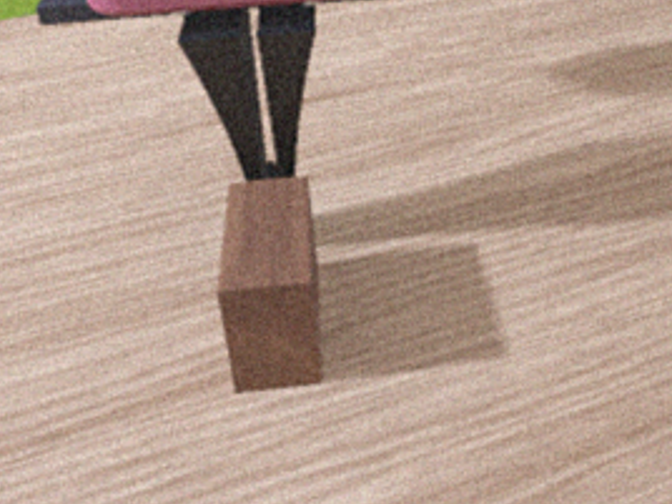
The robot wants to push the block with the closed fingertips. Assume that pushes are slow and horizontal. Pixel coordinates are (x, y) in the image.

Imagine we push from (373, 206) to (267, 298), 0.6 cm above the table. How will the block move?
It slides, and turns counterclockwise by about 35° (seen from above).
